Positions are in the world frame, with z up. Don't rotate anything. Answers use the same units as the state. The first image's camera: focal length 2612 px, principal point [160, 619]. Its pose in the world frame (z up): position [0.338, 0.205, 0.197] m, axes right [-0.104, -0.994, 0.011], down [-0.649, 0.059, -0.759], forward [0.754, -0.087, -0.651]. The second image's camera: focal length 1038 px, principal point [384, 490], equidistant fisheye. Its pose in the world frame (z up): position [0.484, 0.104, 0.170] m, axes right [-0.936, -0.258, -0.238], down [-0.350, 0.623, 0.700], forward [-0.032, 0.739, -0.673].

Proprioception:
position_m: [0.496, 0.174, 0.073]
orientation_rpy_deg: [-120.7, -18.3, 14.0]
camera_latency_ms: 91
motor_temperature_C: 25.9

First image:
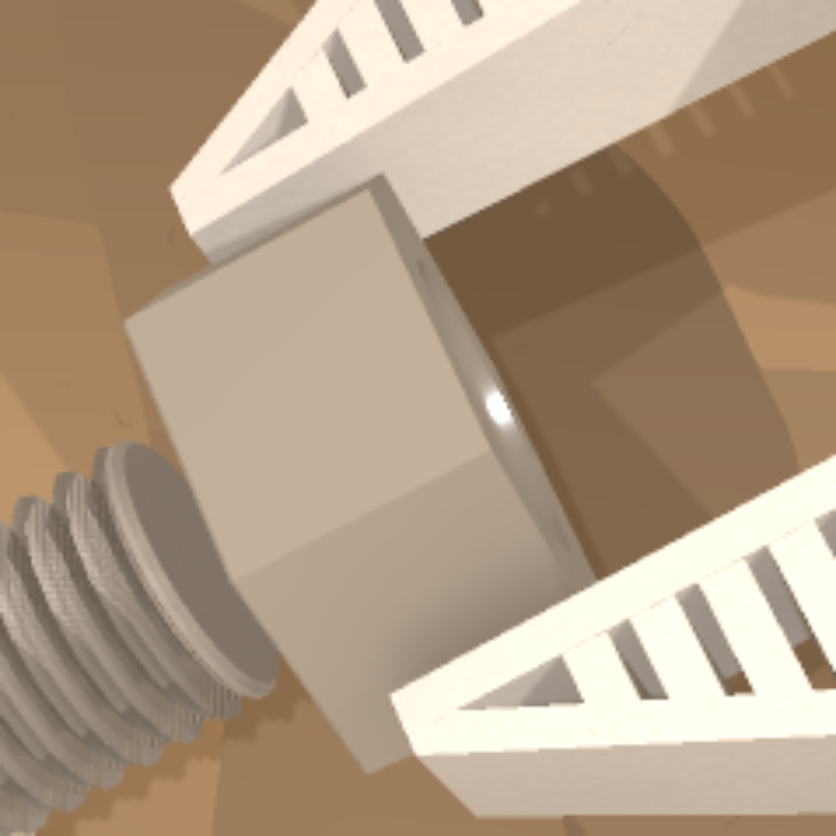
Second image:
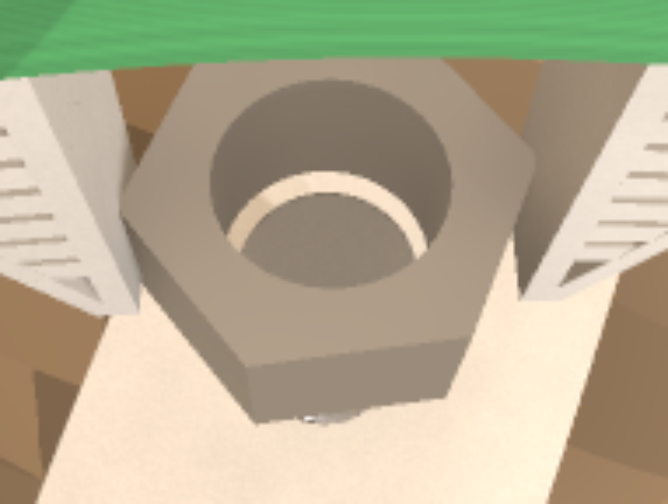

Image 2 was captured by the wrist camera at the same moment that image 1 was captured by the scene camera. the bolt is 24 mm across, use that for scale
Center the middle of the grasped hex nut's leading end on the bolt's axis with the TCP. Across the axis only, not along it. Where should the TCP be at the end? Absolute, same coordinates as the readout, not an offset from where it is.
[0.496, 0.174, 0.073]

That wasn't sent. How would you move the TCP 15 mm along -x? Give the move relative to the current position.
[-0.015, 0.000, 0.000]
